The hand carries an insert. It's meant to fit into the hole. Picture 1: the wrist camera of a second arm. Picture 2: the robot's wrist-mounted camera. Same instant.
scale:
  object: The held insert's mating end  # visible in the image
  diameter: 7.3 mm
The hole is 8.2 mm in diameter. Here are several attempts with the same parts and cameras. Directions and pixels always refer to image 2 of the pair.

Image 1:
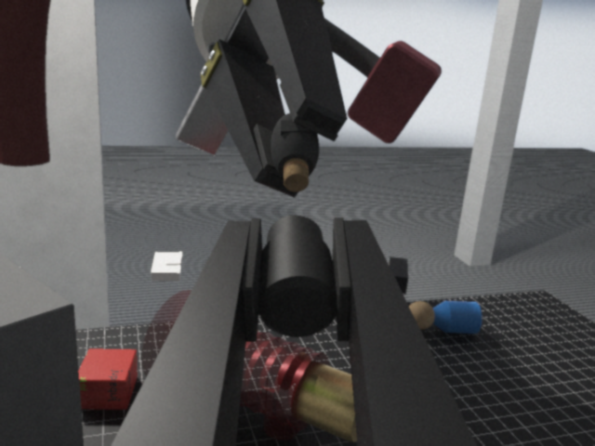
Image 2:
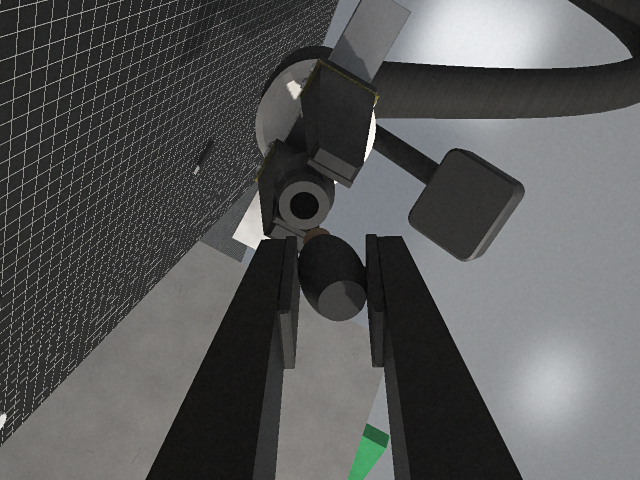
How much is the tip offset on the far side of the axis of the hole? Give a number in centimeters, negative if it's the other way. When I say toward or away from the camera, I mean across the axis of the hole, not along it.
0.07
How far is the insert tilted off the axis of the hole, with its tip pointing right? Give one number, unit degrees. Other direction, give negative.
-13
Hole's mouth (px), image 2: (304, 205)

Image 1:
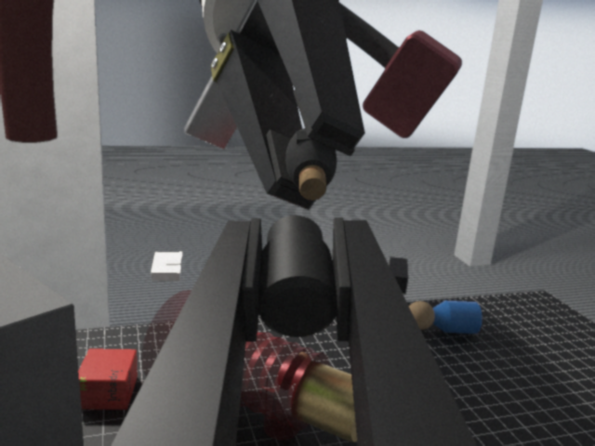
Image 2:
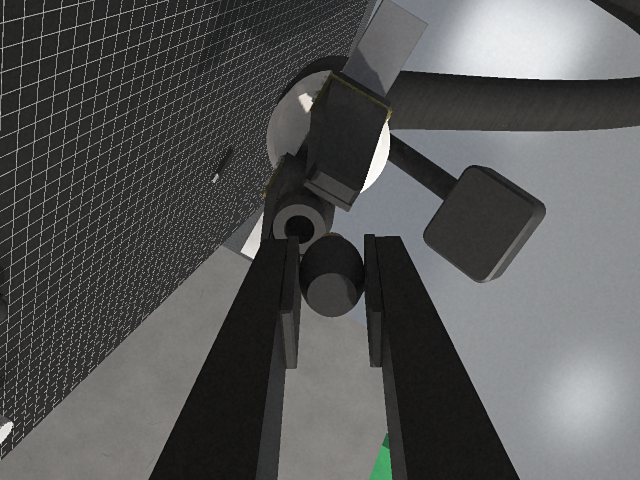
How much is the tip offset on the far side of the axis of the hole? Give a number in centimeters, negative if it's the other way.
-0.26
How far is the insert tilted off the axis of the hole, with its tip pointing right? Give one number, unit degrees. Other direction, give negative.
-3
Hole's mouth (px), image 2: (299, 229)

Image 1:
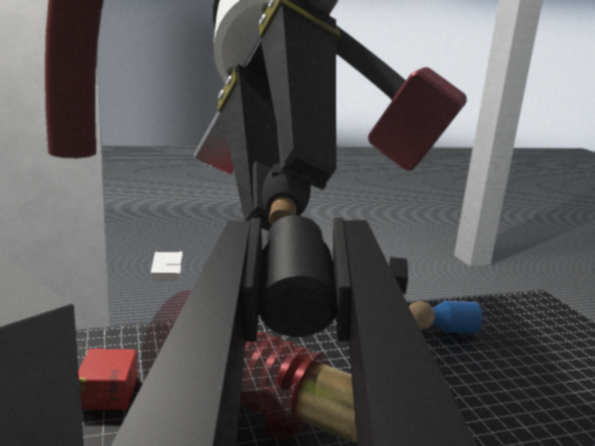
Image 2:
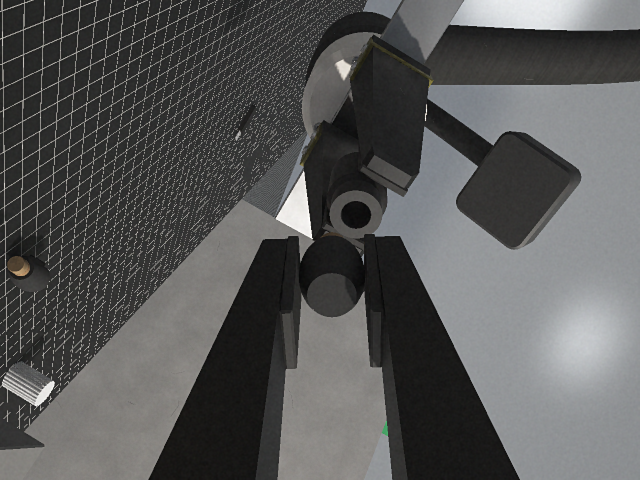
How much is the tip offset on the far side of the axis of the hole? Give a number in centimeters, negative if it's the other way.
0.13
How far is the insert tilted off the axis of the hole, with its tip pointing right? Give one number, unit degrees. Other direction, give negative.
-3
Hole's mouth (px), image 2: (355, 214)

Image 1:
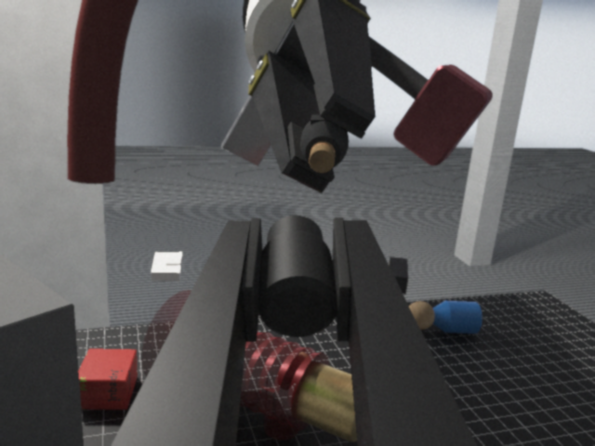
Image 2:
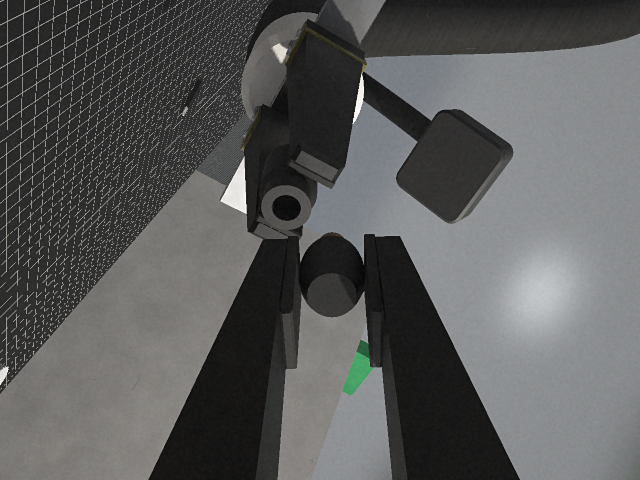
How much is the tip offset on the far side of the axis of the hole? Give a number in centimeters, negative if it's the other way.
-0.31
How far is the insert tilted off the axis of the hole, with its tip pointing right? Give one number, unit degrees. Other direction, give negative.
1
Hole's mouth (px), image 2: (286, 208)

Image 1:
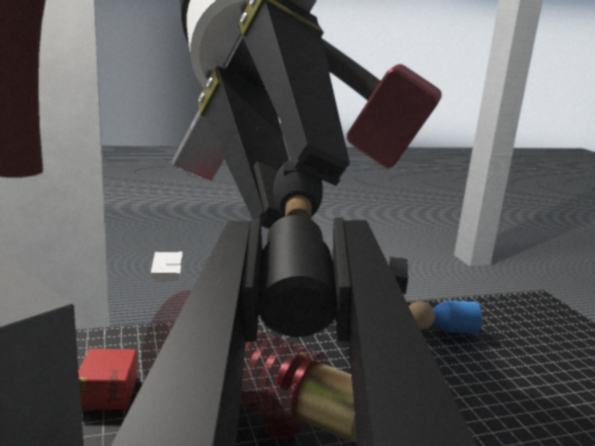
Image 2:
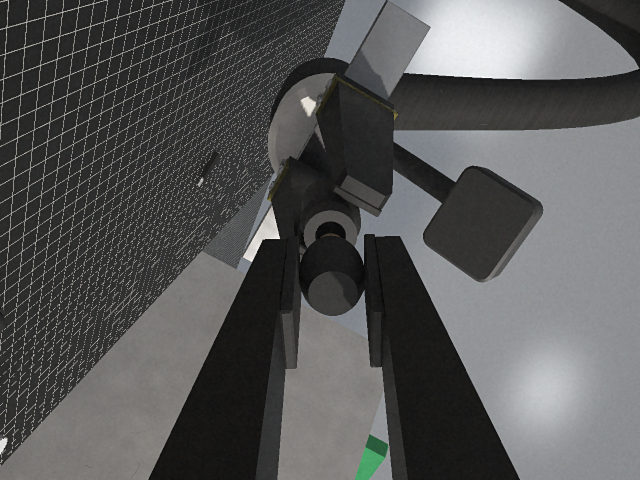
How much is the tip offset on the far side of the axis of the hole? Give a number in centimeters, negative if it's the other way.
-0.15
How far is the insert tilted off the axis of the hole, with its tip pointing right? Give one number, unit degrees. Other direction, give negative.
-1
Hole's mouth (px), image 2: (330, 235)

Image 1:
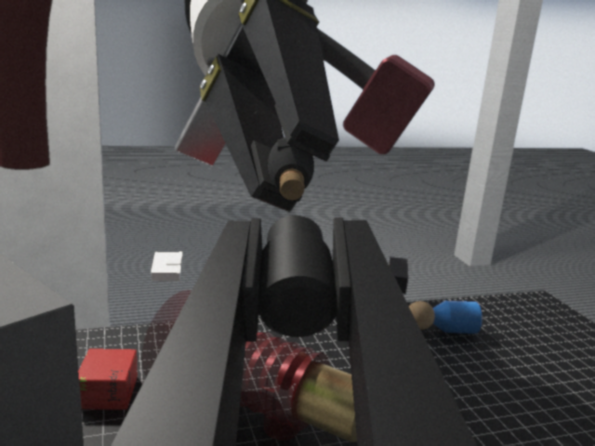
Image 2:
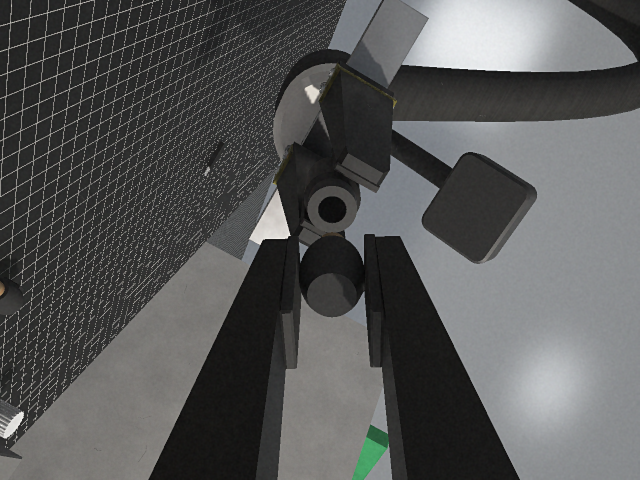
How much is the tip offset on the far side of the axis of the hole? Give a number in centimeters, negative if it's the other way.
0.00
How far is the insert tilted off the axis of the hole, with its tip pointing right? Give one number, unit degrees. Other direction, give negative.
0
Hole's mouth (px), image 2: (332, 209)
